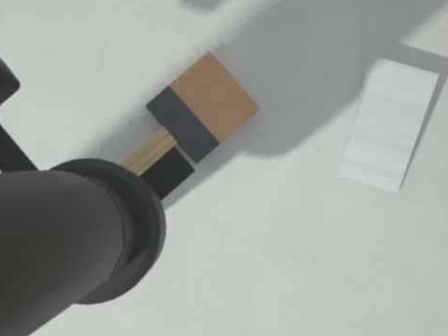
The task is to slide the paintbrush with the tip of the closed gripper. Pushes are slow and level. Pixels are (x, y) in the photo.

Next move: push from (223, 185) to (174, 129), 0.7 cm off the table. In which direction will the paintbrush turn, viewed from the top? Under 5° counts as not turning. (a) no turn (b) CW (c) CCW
a
